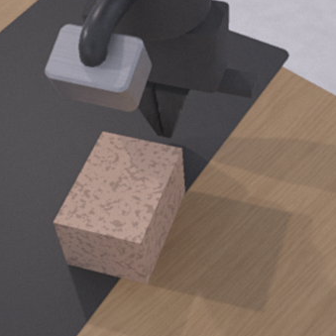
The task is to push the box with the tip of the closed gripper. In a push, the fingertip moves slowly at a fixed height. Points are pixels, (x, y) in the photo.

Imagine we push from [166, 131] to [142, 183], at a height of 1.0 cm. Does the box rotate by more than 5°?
No.
